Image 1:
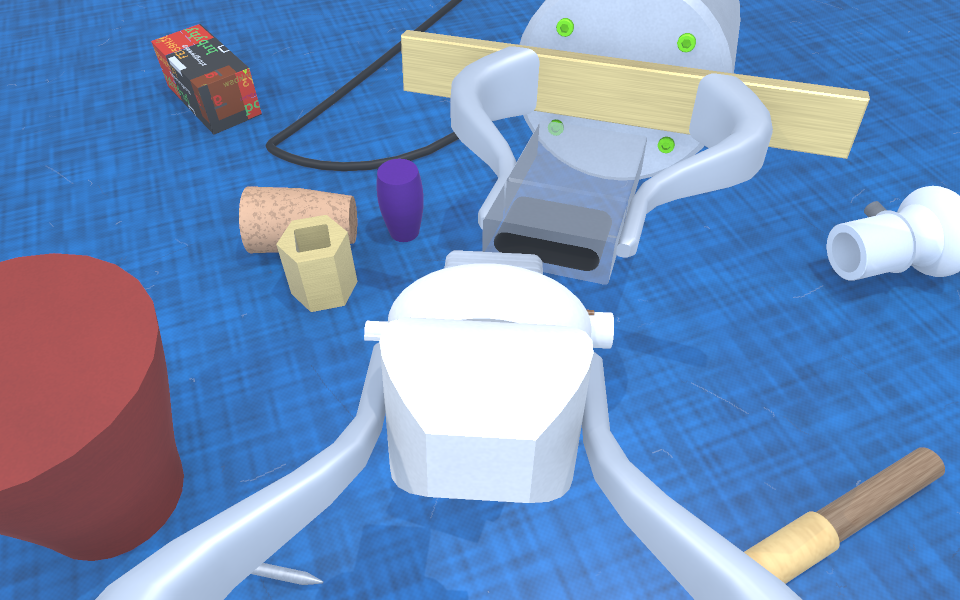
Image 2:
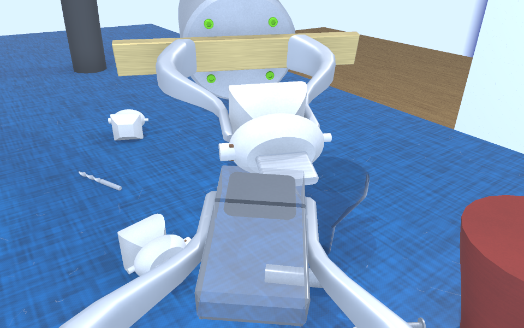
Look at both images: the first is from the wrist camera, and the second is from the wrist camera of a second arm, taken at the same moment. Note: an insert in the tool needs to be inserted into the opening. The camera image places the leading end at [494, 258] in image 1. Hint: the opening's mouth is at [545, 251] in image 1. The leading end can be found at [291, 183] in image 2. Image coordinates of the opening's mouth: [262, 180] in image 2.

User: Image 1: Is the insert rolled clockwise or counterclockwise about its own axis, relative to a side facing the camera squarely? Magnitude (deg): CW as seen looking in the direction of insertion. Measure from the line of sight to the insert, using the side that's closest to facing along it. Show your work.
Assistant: Across its leading end, its midline runs from [449, 256] to [539, 261]
Square to the camera, that would run from [449, 255] to [539, 262]
So it's rolled about 1° counterclockwise
Answer: 1° counterclockwise

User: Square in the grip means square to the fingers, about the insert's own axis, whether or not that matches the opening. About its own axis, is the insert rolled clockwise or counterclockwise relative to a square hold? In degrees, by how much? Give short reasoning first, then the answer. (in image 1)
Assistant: Across its leading end, its midline runs from [449, 256] to [539, 261]
Square in the fingers, that would run from [449, 256] to [539, 261]
So it's rolled about 0°
Answer: 0°

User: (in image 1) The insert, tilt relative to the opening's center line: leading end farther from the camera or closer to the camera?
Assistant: Farther

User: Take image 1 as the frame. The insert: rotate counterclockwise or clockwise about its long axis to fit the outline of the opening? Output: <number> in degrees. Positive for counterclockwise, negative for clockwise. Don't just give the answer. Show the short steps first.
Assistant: Across its leading end, its midline runs from [449, 256] to [539, 261]
Matched to the opening, that would run from [449, 256] to [539, 261]
So it's rolled about 0°
Answer: 0

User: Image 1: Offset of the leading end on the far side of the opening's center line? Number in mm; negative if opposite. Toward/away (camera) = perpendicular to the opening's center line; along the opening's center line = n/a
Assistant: +5.3

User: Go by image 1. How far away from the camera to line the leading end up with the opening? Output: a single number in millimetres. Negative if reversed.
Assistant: -5.3
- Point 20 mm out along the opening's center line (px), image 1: [519, 312]
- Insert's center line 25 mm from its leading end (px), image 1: [488, 340]
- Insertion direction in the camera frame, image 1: [0.30, -0.60, 0.74]
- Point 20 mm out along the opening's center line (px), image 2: [265, 145]
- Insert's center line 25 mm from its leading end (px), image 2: [275, 140]
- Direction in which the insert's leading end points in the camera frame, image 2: [0.20, 0.62, -0.76]
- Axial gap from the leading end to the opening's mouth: 2.5 mm
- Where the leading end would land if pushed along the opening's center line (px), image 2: [291, 187]
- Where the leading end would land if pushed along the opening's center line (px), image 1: [497, 252]

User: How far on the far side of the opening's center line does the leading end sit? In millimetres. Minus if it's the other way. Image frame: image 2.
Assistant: +2.8

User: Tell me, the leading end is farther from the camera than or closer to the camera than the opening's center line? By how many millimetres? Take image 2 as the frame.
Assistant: 2.8 mm farther

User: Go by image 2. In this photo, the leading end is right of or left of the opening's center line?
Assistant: Right
